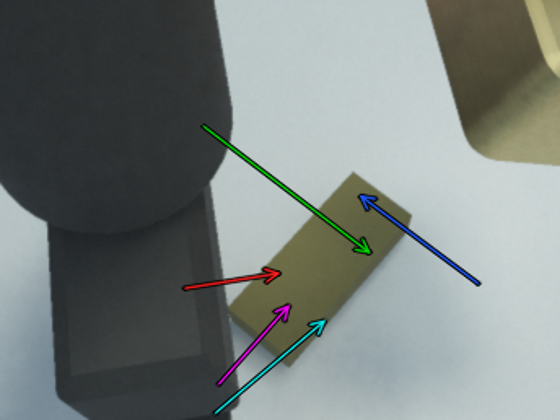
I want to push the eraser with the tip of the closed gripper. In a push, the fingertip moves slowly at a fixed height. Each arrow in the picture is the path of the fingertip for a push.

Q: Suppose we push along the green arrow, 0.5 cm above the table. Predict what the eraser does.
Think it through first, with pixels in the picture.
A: The push goes from (203, 126) to (369, 252).
In the picture, it goes mostly right.
The center of mass is at (321, 267).
The push's line passes above the center of mass.
Pushing right, above the center of mass, turns it clockwise.
Answer: It slides, and turns clockwise by about 50° (seen from above).
